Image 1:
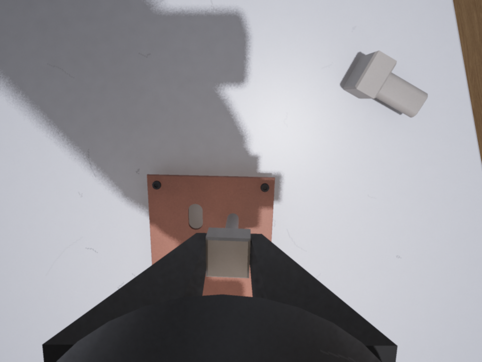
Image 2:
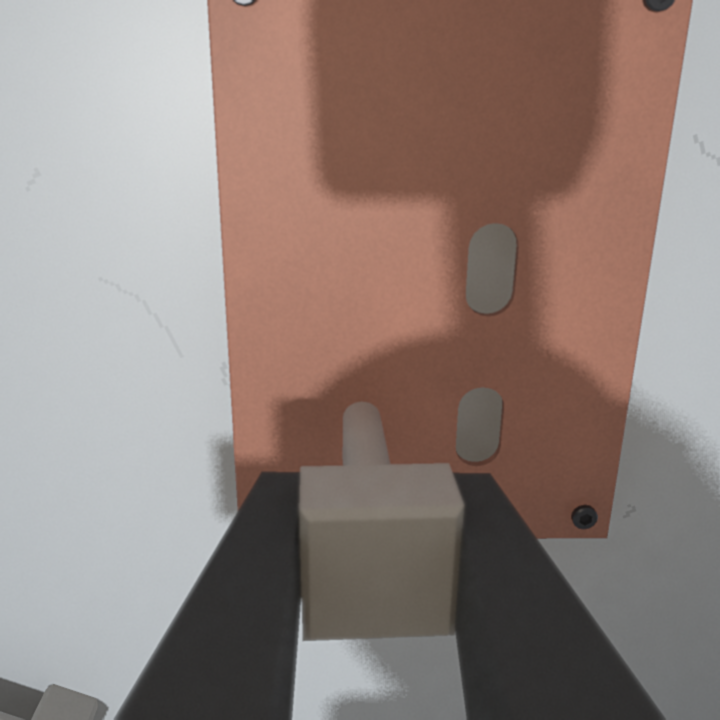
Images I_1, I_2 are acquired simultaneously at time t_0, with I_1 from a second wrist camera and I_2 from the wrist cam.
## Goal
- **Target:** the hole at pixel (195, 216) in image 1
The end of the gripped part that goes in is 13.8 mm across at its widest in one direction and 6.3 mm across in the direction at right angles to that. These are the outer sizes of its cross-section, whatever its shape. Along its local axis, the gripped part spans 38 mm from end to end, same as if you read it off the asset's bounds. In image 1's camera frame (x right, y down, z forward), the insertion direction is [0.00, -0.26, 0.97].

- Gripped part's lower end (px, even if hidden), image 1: (232, 224)
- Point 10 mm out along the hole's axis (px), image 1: (192, 223)
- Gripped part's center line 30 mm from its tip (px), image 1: (228, 250)
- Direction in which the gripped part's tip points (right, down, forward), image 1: [0.03, -0.26, 0.96]
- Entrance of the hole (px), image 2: (479, 427)
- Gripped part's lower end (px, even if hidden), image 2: (361, 437)
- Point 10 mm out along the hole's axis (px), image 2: (490, 454)
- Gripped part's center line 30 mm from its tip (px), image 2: (376, 542)
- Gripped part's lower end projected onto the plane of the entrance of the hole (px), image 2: (360, 420)
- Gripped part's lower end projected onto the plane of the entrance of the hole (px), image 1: (233, 220)
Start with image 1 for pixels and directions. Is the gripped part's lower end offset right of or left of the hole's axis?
Right
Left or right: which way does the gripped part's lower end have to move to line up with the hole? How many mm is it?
Left, 21 mm
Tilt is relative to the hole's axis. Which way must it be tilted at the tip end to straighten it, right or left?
left
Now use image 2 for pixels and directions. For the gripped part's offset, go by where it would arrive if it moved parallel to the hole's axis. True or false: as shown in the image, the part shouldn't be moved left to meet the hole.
True
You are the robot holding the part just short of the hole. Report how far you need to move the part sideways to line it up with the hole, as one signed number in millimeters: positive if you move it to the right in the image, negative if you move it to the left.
+21 mm
